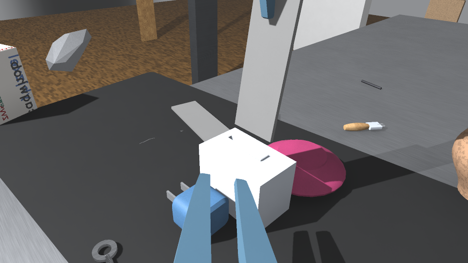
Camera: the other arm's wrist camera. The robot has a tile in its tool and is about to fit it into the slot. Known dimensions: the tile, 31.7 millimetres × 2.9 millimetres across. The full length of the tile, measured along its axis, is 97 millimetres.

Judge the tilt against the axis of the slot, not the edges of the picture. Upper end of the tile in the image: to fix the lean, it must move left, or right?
left
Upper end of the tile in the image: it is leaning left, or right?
right
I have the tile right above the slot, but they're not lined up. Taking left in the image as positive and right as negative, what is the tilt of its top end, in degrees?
-6°
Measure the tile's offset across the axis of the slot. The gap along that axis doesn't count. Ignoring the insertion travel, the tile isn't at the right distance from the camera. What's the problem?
It's too close to the camera.
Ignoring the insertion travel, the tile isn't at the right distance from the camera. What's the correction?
Move it farther from the camera.
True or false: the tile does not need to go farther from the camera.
False
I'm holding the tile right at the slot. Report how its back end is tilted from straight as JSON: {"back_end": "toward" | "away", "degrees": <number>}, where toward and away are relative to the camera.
{"back_end": "away", "degrees": 7}
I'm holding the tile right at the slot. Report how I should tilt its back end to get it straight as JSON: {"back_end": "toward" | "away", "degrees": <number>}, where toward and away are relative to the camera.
{"back_end": "toward", "degrees": 7}
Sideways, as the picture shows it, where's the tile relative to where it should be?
Too far right
